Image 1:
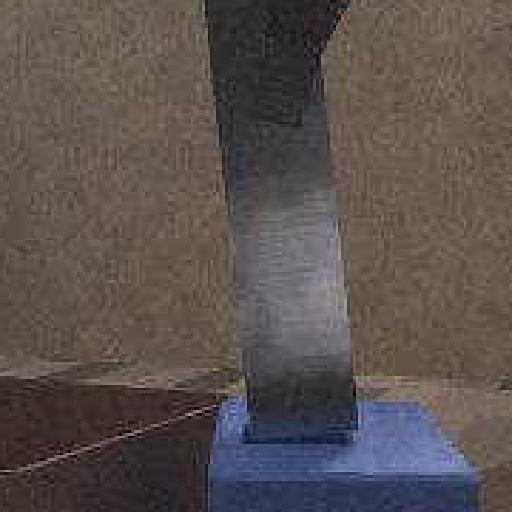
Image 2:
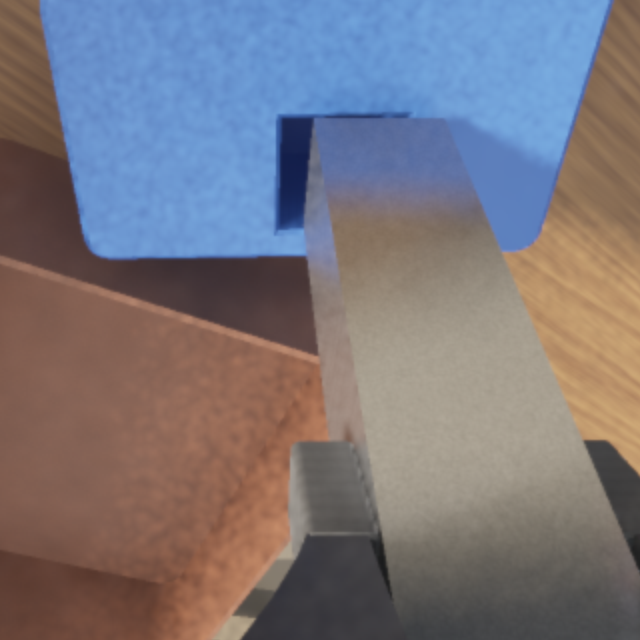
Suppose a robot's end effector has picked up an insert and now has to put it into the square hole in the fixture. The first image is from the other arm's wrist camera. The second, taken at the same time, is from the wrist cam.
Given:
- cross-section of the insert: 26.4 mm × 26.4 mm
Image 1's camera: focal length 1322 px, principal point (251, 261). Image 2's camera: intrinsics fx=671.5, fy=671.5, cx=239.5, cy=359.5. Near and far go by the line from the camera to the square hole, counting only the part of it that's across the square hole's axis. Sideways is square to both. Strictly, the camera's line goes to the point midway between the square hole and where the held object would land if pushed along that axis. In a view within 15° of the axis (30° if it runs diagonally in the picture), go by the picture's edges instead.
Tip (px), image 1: (304, 425)
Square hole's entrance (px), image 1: (296, 433)
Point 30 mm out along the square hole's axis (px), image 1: (297, 318)
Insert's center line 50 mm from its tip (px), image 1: (284, 229)
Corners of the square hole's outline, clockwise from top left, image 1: (244, 424), (344, 425), (351, 444), (243, 442)
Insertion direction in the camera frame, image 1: [-0.01, 1.00, 0.05]
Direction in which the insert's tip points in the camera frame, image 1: [0.11, 0.99, 0.05]
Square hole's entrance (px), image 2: (340, 177)
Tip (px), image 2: (369, 175)
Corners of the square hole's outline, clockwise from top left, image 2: (281, 119), (409, 116), (392, 229), (278, 231)
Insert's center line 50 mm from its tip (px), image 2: (410, 343)
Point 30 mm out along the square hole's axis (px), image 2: (358, 250)
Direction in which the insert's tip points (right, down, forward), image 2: [-0.01, -0.74, 0.67]
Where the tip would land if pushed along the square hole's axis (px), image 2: (367, 168)
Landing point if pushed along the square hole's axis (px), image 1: (304, 438)
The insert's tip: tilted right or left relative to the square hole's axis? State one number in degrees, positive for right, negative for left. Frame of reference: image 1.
+7
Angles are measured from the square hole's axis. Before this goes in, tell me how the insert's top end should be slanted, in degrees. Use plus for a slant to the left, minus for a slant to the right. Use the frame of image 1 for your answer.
-7°
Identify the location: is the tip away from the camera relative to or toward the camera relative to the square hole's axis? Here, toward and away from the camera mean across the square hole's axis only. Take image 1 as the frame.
Toward
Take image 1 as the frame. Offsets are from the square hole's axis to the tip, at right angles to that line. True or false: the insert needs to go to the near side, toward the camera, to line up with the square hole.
False
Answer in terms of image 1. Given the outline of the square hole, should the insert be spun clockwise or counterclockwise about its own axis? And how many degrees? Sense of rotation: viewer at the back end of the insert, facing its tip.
Counterclockwise, 1 degree
